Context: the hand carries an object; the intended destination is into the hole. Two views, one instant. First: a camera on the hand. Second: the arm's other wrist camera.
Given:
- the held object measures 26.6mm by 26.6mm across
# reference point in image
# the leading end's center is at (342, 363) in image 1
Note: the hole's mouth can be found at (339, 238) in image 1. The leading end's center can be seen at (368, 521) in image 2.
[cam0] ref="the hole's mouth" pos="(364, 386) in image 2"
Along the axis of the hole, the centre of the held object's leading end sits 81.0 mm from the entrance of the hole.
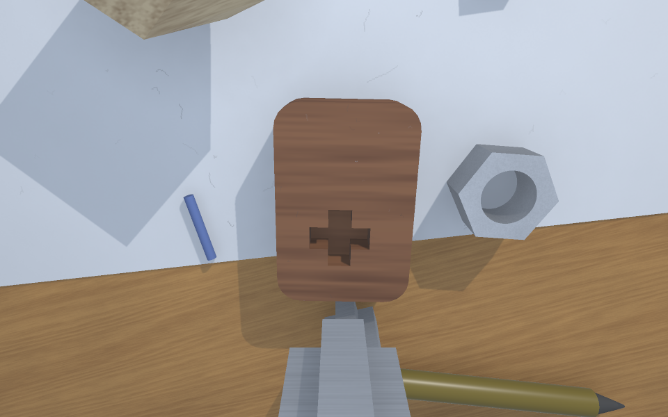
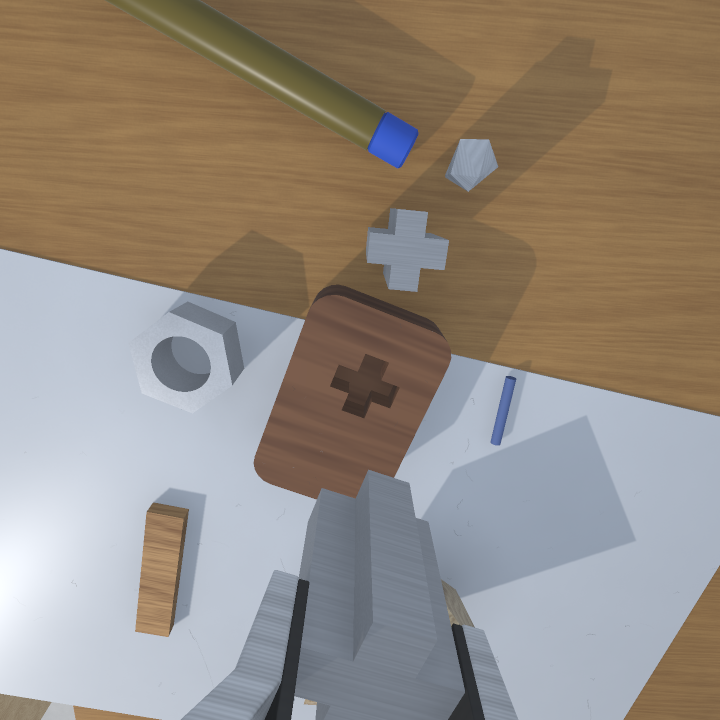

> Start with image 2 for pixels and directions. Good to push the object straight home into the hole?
Yes. It's lined up and straight, so push it straight in.
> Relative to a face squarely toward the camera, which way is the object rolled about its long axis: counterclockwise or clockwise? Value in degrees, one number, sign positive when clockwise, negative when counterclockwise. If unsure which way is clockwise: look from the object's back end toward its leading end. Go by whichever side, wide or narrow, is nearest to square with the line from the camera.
22
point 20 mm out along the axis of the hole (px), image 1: (340, 258)
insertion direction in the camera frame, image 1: [0.00, -0.31, 0.95]
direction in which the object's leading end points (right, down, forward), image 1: [0.00, -0.31, 0.95]
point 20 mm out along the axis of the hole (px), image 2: (365, 408)
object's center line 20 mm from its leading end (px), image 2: (369, 592)
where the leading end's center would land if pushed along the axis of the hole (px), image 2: (364, 387)
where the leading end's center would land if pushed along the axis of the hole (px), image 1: (339, 238)
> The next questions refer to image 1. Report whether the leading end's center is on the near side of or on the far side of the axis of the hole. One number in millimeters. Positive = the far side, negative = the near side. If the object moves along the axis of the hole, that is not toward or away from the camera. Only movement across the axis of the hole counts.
-0.1
